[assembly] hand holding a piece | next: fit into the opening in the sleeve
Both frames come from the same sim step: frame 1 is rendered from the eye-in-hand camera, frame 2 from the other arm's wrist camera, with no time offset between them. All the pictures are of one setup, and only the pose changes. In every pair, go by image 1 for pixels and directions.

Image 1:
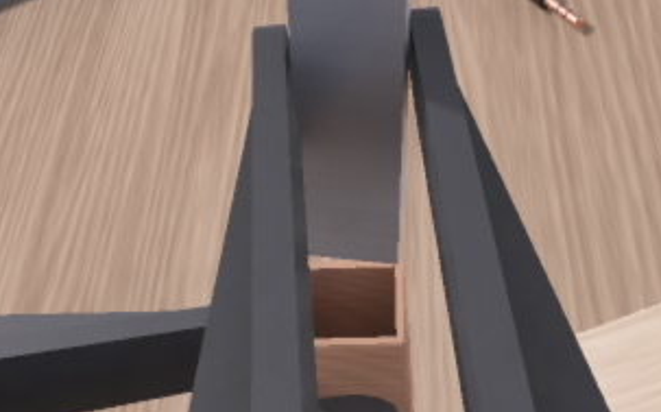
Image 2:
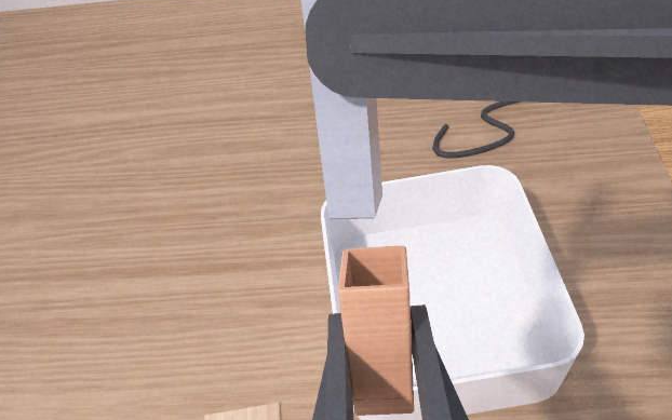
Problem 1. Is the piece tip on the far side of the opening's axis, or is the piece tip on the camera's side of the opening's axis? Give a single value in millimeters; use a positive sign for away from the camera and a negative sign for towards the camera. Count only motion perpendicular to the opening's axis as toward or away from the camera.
+2.6

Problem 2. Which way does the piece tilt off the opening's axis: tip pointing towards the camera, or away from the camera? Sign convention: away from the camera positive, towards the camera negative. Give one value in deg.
+0.5

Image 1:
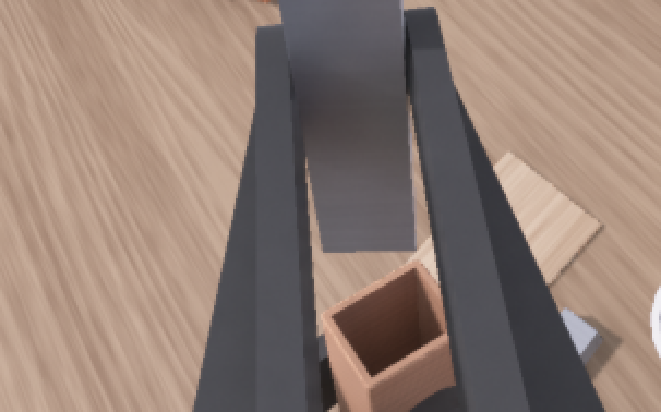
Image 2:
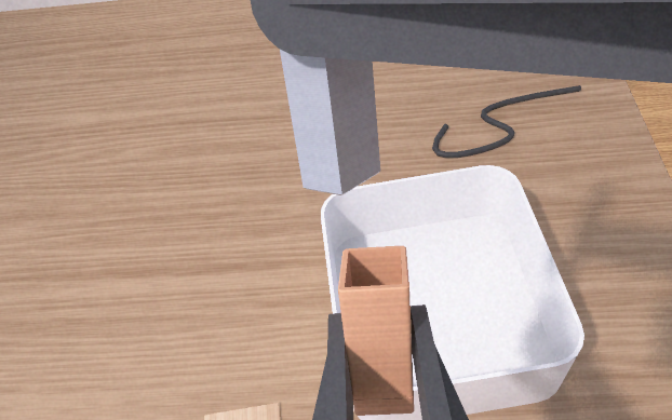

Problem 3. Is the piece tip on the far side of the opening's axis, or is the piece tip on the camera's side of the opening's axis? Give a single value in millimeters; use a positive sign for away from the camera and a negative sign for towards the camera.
+4.7

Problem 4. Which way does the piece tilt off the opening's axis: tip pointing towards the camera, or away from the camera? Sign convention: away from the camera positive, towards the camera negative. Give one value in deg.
-0.6

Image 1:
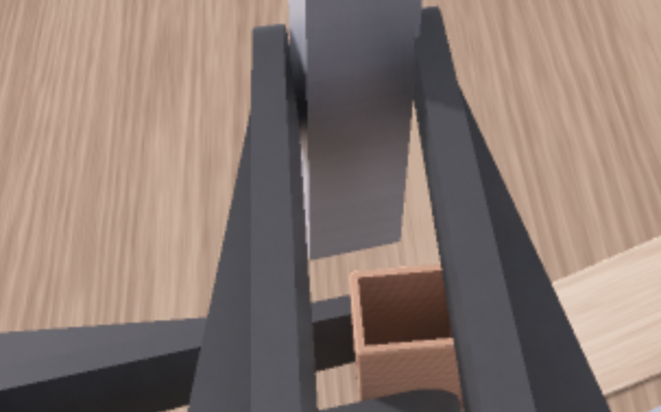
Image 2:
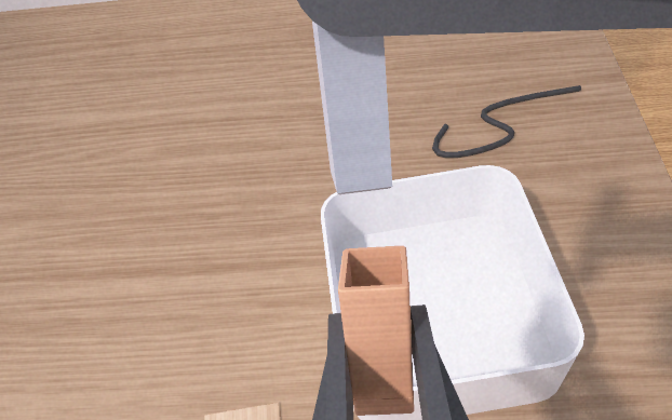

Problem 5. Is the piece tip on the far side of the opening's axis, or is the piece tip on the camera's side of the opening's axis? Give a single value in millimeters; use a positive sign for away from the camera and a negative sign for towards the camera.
+0.1

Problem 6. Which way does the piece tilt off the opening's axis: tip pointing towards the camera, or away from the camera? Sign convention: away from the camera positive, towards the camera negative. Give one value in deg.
-0.5

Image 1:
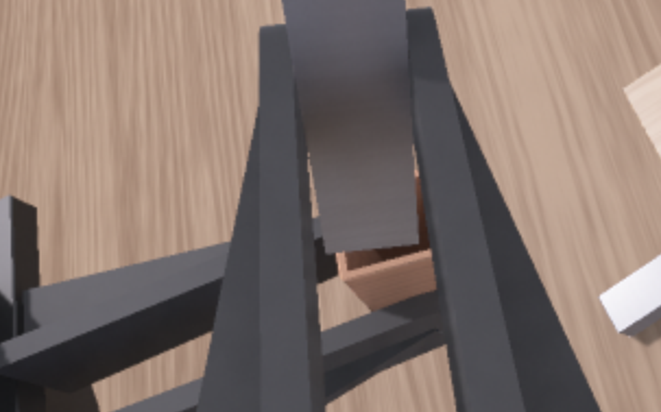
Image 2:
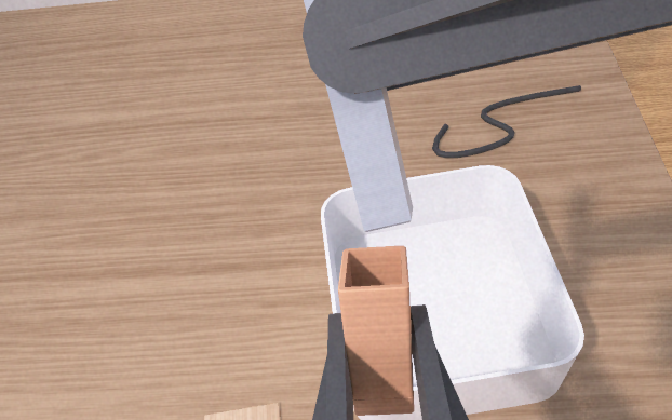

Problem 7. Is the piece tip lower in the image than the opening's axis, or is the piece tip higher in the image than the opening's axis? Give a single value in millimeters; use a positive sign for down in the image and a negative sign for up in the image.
+4.9

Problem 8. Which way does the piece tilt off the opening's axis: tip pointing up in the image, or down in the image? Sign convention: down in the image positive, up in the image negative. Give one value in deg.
+12.4

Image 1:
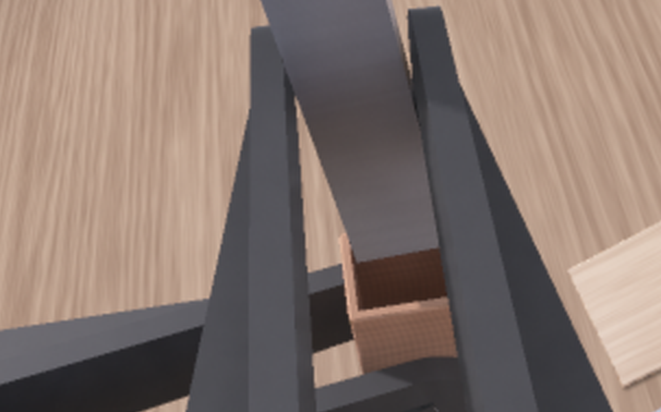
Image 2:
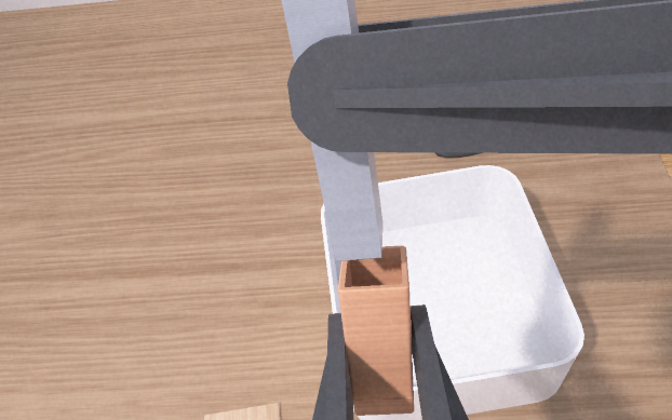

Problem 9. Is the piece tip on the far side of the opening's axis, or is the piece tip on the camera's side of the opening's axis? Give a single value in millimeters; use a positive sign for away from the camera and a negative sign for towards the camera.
+2.7

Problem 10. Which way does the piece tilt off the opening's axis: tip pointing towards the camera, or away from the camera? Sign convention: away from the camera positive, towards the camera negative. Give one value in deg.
-2.6
